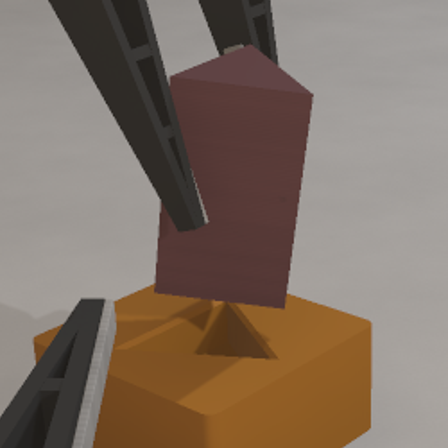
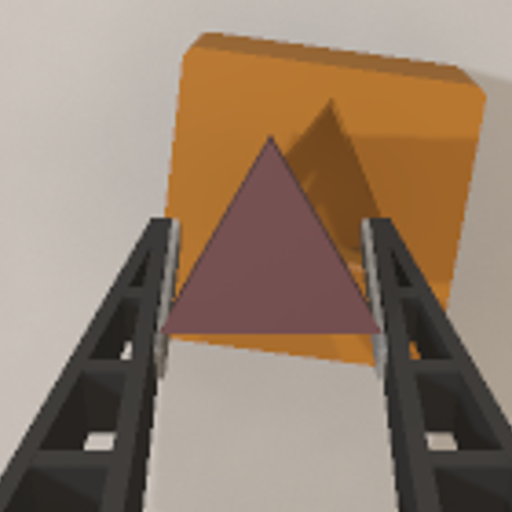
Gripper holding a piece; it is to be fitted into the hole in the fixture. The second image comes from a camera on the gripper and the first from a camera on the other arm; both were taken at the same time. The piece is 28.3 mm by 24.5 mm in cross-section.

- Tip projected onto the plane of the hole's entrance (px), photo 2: (271, 214)
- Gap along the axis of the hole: 8.9 mm
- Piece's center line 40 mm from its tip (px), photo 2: (270, 260)
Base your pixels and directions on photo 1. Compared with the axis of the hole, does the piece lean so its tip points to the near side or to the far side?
Far side
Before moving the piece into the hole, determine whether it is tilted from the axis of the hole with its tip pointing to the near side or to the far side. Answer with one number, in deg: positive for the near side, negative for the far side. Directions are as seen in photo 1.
-7
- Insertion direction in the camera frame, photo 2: [0.03, -0.25, 0.97]
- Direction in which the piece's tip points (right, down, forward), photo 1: [-0.11, 0.86, 0.49]
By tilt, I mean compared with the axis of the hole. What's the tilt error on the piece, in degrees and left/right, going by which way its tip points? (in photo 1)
7° left
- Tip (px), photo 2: (270, 228)
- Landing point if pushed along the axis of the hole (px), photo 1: (224, 318)
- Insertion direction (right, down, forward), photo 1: [0.02, 0.92, 0.39]
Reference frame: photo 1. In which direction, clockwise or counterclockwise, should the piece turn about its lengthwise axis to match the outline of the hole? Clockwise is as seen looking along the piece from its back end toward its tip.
Clockwise
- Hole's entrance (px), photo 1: (206, 332)
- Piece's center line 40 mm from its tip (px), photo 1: (240, 114)
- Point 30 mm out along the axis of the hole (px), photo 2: (318, 262)
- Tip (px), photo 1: (222, 282)
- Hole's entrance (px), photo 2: (316, 209)
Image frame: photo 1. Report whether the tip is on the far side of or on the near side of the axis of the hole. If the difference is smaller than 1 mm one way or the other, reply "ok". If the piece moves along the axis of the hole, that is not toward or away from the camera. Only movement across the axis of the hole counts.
Far side
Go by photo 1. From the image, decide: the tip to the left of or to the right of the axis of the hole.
Right
